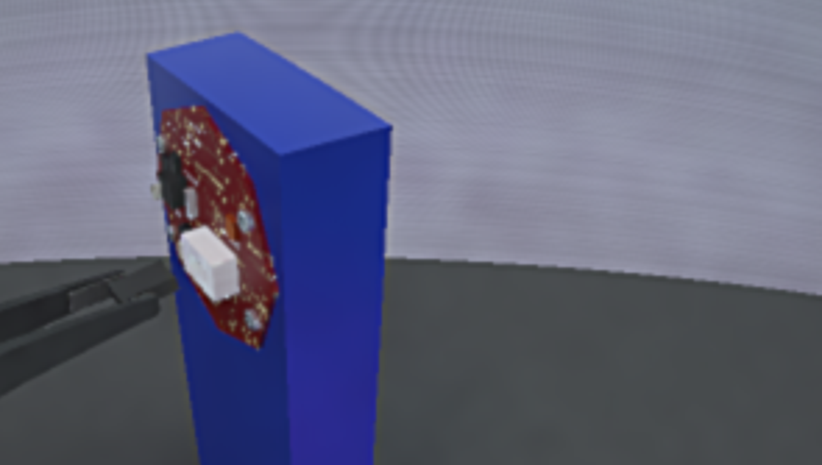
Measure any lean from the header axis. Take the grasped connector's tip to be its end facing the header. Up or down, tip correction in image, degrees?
Down 5°
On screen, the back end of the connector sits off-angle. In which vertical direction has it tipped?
Down
